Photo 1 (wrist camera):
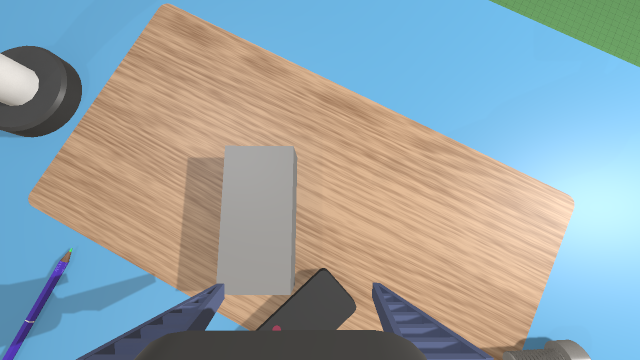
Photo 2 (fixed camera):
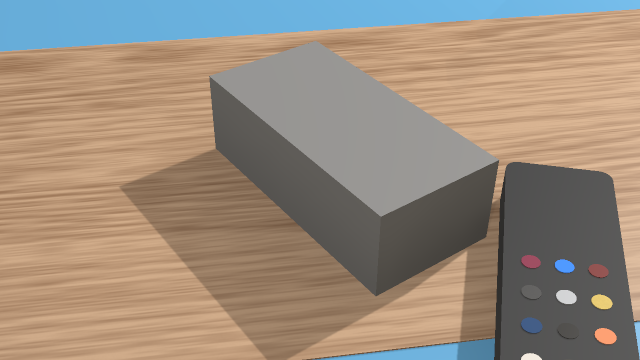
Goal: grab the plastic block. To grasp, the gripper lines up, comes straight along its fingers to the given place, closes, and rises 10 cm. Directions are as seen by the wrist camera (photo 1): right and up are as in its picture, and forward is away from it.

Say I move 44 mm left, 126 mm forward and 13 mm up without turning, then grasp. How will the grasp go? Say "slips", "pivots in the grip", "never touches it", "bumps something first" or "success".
success
